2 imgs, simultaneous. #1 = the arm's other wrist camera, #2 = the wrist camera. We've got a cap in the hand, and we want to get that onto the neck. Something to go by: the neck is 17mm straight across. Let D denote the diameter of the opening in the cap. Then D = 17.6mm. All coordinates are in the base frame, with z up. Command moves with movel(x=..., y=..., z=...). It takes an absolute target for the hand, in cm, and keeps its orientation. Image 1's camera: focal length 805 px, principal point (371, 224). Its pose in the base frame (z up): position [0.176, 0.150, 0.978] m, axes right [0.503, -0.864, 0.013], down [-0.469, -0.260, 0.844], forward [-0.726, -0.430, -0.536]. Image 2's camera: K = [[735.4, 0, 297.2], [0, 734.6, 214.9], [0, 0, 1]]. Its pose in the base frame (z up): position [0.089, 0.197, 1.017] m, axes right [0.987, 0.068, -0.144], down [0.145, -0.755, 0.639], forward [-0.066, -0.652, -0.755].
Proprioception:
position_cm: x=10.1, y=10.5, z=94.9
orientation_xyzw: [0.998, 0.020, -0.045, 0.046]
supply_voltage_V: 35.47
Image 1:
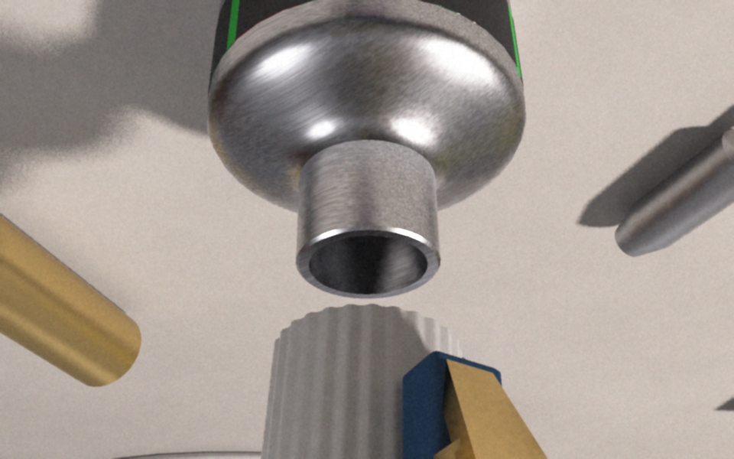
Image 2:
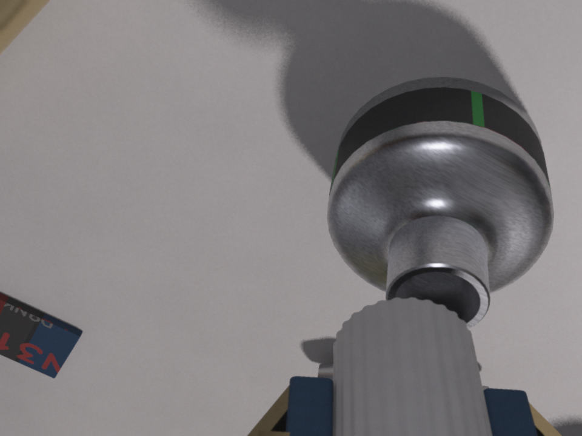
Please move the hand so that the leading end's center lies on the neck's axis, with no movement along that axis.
movel(x=10.6, y=10.8, z=94.9)

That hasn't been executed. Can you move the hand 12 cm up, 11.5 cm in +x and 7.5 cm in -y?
movel(x=21.6, y=3.0, z=106.9)
